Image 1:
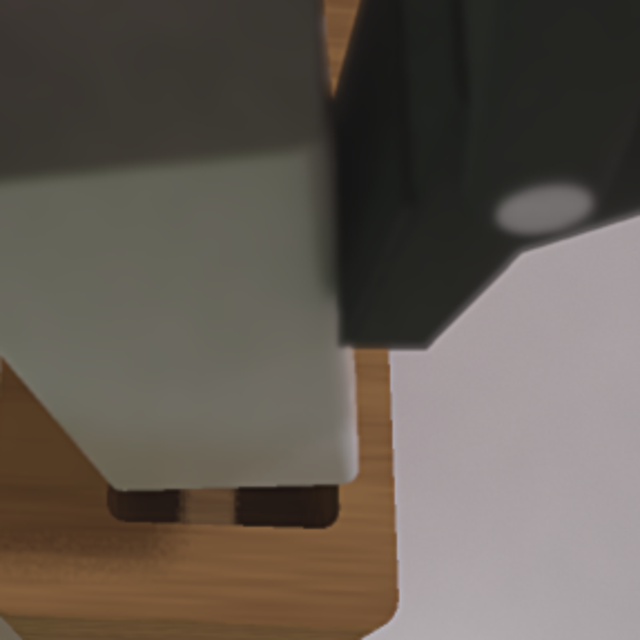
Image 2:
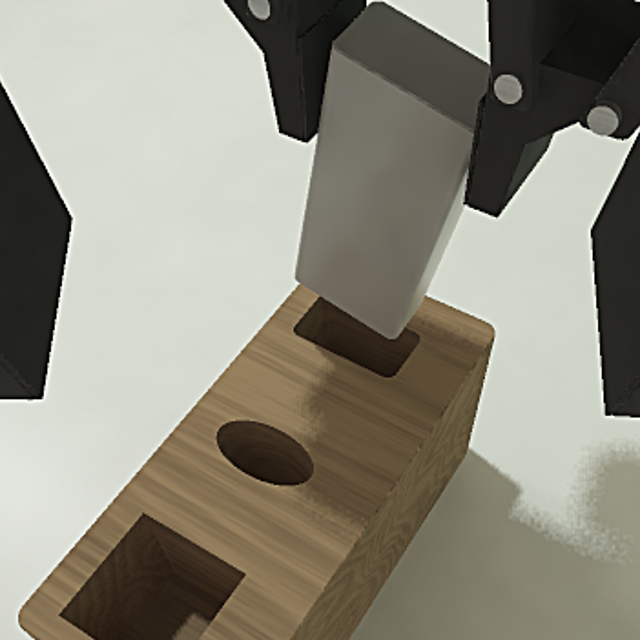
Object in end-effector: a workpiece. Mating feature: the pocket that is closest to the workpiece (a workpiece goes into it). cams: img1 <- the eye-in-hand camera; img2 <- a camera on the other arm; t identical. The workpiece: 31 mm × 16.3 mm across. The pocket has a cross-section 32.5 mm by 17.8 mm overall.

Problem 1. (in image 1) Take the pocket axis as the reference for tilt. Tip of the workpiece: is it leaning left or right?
Right.

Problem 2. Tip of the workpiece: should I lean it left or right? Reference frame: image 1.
Left.

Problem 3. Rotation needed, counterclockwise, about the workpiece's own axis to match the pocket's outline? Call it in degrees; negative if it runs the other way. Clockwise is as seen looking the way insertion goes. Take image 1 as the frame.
0

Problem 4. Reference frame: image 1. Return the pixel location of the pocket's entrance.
(223, 464)

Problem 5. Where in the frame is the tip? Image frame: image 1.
(230, 426)

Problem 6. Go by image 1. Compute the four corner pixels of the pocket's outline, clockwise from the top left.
(112, 401), (337, 409), (340, 529), (106, 521)

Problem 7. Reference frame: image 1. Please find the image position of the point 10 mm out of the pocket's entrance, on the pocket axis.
(229, 442)

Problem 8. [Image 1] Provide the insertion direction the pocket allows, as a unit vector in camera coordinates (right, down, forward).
[0.02, 0.31, 0.95]

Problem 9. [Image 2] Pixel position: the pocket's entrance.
(356, 334)

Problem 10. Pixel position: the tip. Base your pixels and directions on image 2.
(358, 289)

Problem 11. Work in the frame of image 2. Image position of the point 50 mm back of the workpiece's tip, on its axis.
(403, 139)

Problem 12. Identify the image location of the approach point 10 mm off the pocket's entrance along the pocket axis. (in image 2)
(356, 309)

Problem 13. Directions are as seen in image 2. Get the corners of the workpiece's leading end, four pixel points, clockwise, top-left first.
(325, 237), (424, 299), (393, 343), (290, 278)

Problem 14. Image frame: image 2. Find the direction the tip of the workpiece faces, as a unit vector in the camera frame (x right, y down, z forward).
[-0.14, 0.36, 0.92]

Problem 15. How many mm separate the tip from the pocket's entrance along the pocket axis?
17.5 mm

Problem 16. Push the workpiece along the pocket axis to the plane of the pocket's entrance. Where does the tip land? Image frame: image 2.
(358, 334)

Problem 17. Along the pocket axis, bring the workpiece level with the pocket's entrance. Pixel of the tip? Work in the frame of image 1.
(220, 466)

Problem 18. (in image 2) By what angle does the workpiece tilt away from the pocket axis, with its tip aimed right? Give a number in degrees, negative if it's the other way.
-10
